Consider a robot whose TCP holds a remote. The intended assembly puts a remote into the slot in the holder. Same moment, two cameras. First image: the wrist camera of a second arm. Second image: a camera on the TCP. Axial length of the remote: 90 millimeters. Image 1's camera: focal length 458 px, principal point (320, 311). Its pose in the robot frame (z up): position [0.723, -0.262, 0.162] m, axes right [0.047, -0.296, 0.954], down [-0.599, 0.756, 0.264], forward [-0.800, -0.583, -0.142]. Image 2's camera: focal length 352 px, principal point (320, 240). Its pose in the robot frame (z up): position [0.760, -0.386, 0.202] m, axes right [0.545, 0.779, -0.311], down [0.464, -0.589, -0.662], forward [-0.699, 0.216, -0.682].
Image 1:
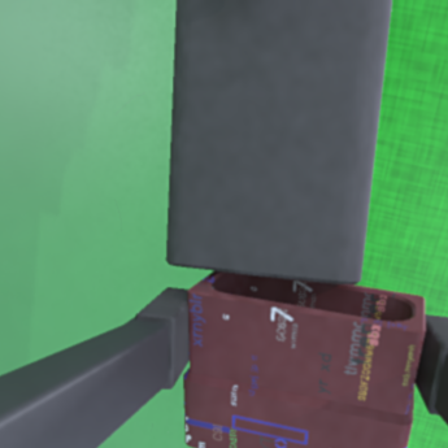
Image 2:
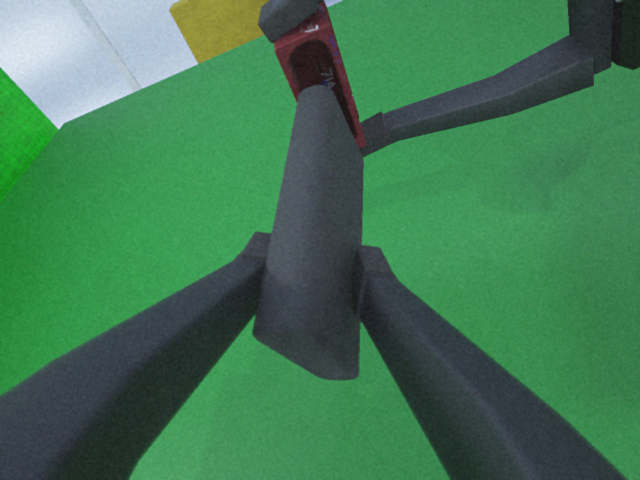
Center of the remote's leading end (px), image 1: (263, 273)
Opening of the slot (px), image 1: (311, 293)
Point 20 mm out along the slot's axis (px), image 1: (319, 203)
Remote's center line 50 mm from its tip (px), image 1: (281, 36)
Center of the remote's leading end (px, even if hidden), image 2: (333, 133)
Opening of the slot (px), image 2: (326, 103)
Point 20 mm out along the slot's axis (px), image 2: (334, 132)
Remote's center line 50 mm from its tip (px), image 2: (324, 234)
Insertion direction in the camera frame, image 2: [-0.13, -0.75, 0.65]
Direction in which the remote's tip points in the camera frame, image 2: [0.08, -0.83, 0.55]
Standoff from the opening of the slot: 0.0025 m
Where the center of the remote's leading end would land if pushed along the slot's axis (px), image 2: (332, 129)
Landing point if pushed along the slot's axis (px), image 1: (263, 283)
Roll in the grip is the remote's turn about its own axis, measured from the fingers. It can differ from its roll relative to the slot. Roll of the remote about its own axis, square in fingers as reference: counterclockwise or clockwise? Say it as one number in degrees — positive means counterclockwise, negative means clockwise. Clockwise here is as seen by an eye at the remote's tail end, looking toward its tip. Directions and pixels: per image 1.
+30
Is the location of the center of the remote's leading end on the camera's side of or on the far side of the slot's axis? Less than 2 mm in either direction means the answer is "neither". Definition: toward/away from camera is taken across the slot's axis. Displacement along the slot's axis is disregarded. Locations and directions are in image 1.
Far side
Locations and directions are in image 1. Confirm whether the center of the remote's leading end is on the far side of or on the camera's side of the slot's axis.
Far side
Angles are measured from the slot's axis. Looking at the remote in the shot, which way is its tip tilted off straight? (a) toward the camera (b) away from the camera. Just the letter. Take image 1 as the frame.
a
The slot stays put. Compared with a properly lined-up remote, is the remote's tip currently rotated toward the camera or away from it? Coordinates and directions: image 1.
The tip is rotated 15° toward the camera.
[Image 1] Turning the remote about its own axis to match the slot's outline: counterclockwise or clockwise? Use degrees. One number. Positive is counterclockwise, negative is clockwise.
-5
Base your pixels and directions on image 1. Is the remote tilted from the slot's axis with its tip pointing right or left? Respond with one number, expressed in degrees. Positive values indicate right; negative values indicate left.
-1
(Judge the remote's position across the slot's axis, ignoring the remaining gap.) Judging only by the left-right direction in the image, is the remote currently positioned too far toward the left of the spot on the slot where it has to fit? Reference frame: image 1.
Yes
